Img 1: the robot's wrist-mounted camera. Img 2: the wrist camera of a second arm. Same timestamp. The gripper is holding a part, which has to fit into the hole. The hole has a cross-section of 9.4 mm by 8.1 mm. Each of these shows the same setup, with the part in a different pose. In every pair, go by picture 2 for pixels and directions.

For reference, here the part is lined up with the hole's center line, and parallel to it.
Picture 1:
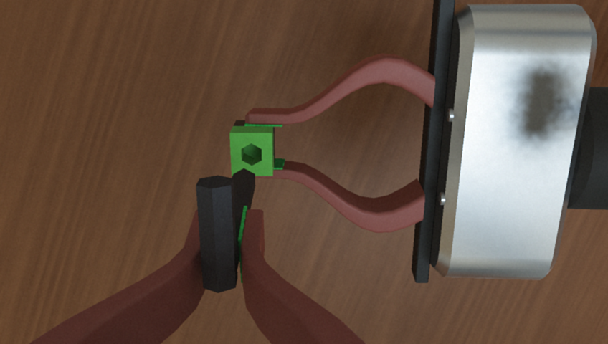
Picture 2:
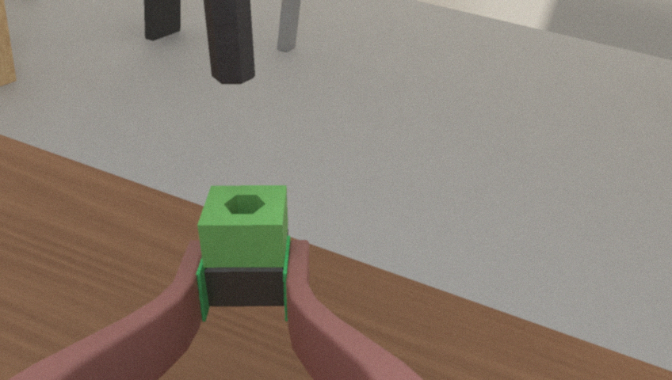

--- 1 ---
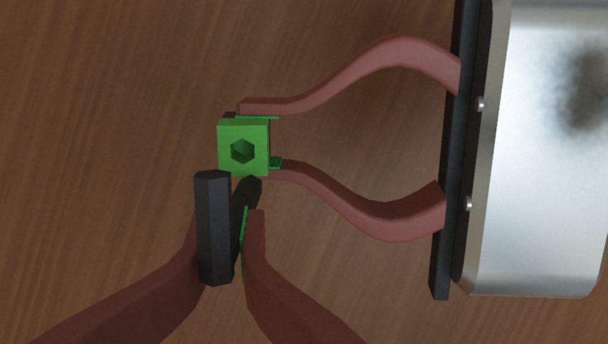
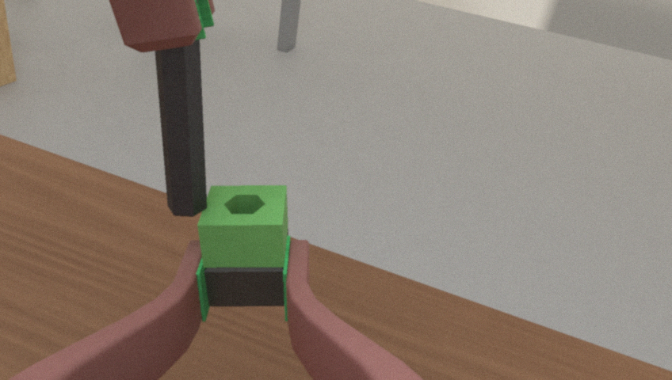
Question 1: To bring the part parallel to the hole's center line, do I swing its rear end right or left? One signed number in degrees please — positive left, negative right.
+4
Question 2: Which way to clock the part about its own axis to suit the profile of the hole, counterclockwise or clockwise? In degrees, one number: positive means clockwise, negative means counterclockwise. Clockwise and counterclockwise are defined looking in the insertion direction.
0
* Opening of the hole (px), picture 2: [244, 204]
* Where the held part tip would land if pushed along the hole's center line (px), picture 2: [187, 210]
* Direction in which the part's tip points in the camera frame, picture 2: [-0.07, 0.88, 0.46]

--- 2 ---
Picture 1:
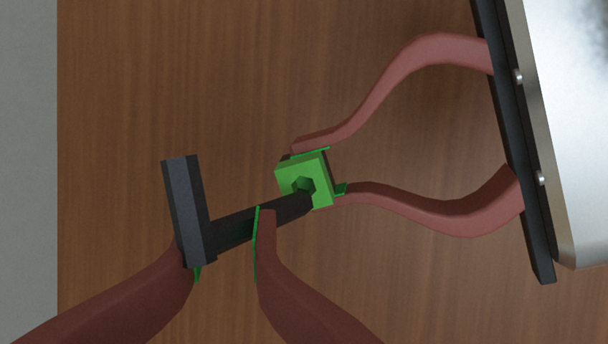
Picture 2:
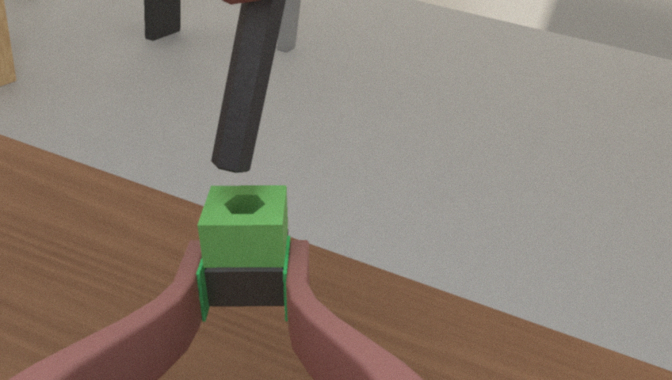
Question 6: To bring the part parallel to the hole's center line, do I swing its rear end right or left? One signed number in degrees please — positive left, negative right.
+16
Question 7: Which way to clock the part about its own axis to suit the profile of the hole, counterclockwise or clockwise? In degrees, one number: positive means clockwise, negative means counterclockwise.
-4
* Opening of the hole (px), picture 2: [244, 204]
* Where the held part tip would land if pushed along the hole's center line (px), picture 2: [233, 204]
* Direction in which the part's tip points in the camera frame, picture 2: [-0.24, 0.94, 0.24]

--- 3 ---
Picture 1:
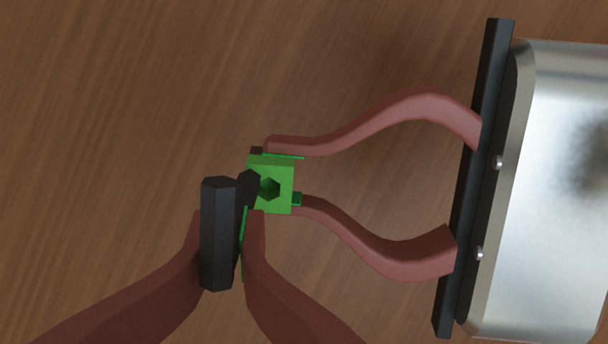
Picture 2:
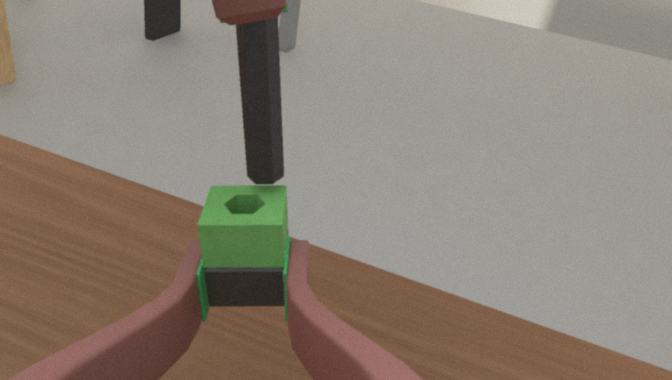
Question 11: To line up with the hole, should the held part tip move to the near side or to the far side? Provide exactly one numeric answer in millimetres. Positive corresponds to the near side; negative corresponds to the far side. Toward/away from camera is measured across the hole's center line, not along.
+5.8
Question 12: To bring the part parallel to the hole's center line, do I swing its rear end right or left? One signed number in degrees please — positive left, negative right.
0
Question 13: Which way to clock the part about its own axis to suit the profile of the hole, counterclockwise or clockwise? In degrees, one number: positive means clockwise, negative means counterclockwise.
0
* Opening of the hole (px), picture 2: [244, 204]
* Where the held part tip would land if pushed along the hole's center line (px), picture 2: [266, 189]
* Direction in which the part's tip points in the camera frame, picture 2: [0.00, 0.88, 0.47]
